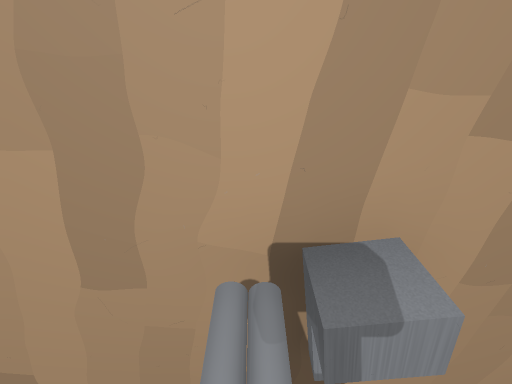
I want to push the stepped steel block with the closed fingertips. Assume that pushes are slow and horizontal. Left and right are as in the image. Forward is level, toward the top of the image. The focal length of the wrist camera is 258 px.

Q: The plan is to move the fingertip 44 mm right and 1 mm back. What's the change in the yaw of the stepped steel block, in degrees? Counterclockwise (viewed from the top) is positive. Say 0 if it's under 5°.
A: -27

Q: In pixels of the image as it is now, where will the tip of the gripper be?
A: (351, 295)

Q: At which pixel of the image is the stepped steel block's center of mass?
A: (359, 317)
